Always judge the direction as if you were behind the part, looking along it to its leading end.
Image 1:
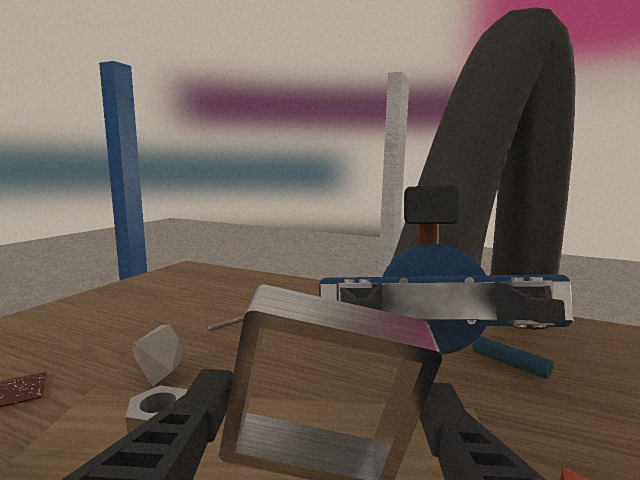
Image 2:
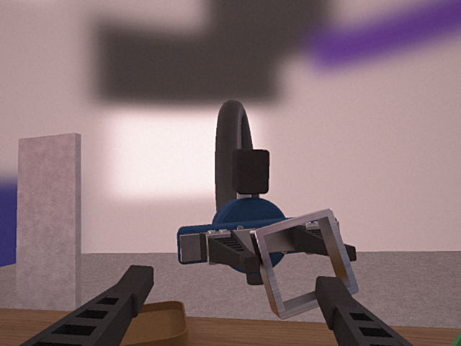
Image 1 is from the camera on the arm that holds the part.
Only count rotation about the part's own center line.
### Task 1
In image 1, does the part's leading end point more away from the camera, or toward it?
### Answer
Away

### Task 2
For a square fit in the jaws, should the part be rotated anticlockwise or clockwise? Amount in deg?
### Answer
11° anticlockwise
